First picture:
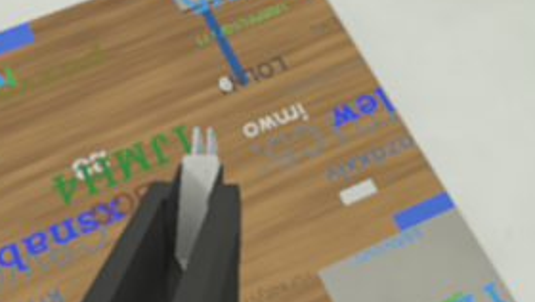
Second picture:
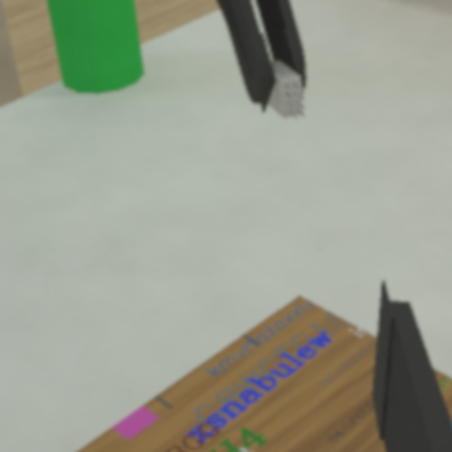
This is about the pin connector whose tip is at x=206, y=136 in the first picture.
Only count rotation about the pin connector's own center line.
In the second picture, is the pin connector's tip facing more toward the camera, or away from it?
Toward
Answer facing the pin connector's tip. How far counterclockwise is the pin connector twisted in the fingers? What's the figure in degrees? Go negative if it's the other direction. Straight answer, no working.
0
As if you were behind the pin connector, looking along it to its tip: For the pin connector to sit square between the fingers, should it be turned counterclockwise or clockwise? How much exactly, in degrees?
0°
